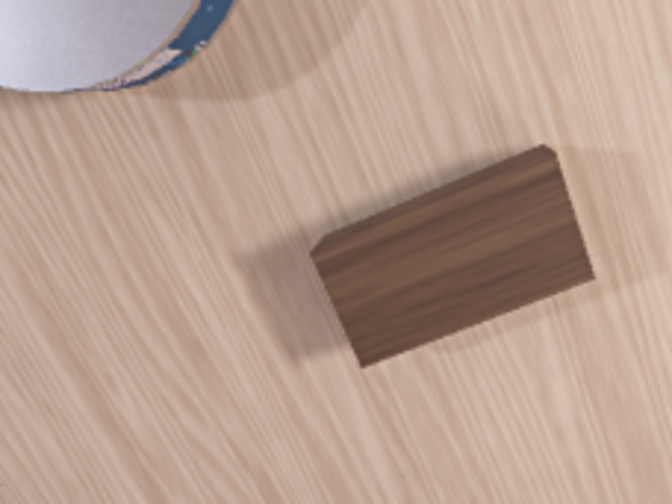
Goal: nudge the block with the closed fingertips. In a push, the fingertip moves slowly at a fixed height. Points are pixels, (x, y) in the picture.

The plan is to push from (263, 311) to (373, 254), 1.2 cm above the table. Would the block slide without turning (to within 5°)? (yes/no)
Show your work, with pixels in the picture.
In the picture, it goes mostly right.
The center of mass is at (452, 256).
The push's line passes above the center of mass.
Pushing right, above the center of mass, turns it clockwise.
Answer: no
